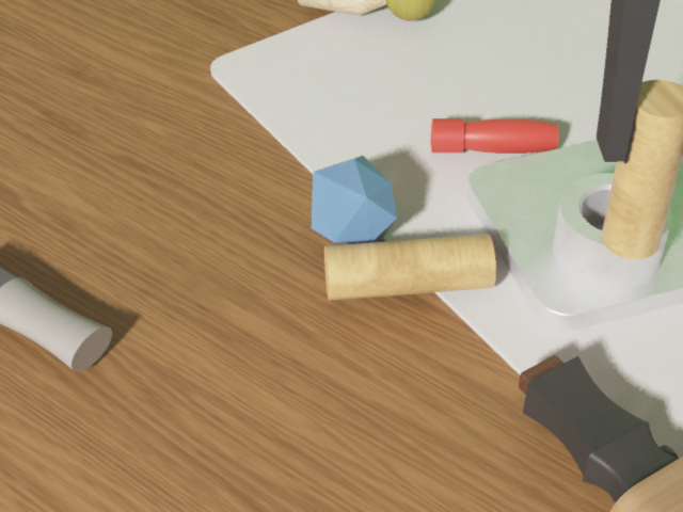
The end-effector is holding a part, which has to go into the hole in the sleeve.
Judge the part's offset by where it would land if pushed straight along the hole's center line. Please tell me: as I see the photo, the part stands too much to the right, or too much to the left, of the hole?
Too much to the right
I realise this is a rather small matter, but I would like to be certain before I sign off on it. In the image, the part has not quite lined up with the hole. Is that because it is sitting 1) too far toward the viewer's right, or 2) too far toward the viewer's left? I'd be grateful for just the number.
1
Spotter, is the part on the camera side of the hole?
Yes
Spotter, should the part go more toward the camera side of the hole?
No
